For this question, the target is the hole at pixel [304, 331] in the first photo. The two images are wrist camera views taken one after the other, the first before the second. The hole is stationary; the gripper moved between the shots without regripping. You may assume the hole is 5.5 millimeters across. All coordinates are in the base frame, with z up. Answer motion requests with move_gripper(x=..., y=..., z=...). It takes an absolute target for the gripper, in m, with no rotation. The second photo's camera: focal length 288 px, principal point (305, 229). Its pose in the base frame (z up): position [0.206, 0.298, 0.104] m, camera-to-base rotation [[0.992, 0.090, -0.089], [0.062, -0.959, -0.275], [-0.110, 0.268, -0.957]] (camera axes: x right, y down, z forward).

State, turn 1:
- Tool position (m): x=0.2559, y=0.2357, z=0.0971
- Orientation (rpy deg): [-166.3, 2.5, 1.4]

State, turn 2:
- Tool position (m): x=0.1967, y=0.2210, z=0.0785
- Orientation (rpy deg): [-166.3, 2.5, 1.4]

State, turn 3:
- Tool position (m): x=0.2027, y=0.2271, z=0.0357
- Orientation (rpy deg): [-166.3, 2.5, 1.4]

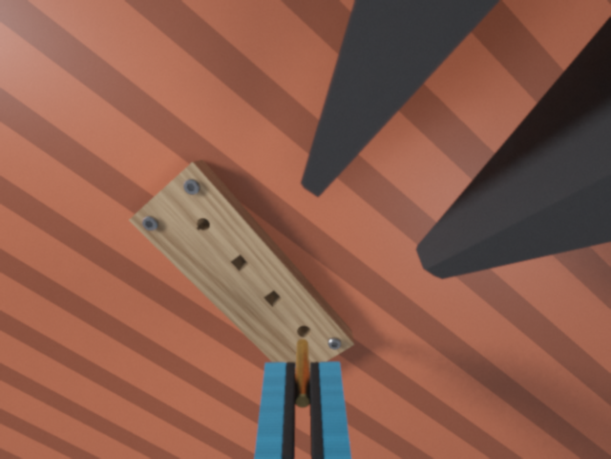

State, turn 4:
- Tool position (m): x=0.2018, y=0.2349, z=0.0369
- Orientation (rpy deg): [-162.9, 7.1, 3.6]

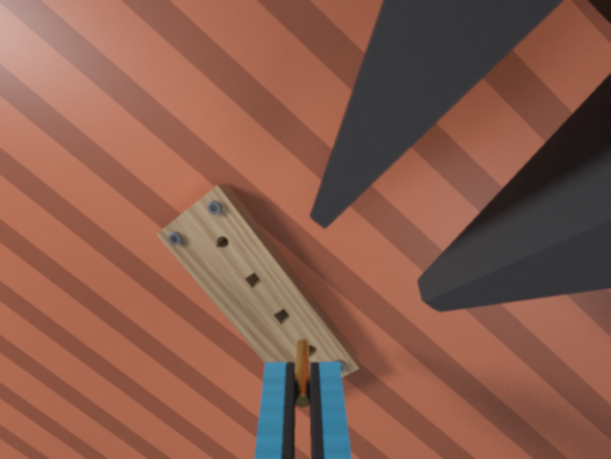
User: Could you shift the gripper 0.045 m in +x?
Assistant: move_gripper(x=0.2468, y=0.2349, z=0.0369)

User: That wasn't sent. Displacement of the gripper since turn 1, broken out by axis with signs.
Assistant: x=-0.0541, y=-0.0008, z=-0.0602

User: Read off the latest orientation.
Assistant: [-162.9, 7.1, 3.6]
